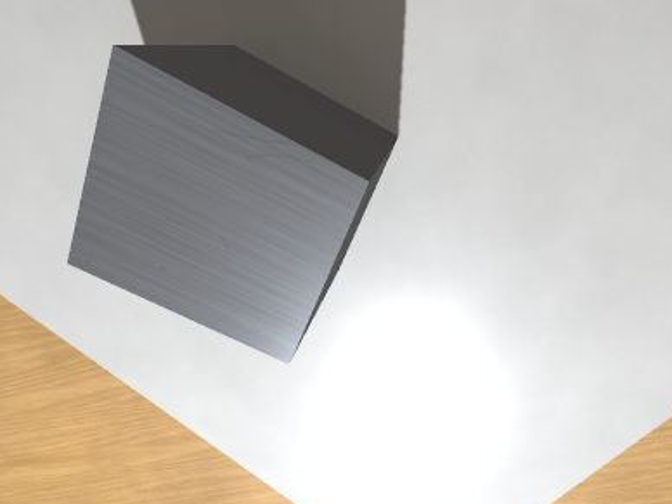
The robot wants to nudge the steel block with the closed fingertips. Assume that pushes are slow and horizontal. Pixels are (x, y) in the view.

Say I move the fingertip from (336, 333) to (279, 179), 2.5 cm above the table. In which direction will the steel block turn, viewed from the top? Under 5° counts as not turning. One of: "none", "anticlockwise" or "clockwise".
anticlockwise
